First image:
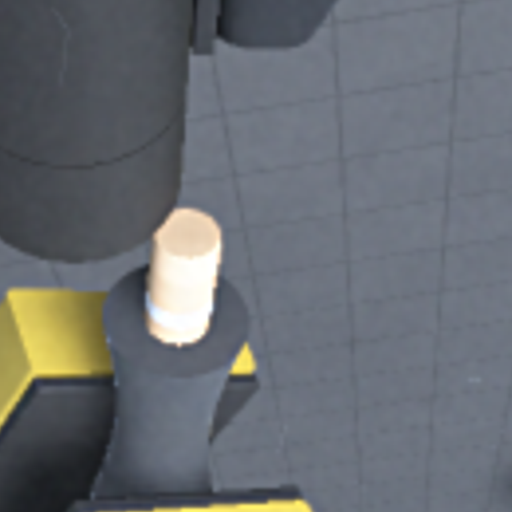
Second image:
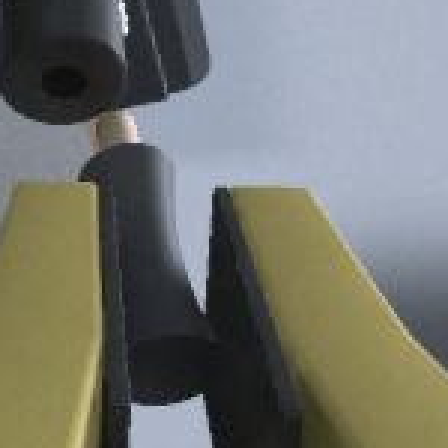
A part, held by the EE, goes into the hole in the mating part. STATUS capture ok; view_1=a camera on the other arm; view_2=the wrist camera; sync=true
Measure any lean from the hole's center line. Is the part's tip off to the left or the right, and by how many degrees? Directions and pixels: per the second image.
The left, 5°
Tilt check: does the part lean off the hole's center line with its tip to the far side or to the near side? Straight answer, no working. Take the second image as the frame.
Far side
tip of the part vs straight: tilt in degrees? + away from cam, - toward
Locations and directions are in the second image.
+4°
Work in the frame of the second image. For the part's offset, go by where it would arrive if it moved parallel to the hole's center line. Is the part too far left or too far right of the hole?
right
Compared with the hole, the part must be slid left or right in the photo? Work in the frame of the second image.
Left
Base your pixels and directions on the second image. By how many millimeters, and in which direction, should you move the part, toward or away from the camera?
6.0 mm toward the camera
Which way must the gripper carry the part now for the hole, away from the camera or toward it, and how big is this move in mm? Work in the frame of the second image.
Toward the camera, 6.0 mm.
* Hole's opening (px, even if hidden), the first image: (74, 178)
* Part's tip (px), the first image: (187, 233)
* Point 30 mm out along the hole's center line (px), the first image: (81, 428)
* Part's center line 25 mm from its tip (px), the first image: (157, 466)
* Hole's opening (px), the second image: (63, 83)
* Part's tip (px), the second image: (114, 125)
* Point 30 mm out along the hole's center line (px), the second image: (75, 345)
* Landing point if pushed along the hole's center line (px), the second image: (114, 120)
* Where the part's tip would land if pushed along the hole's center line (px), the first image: (187, 226)
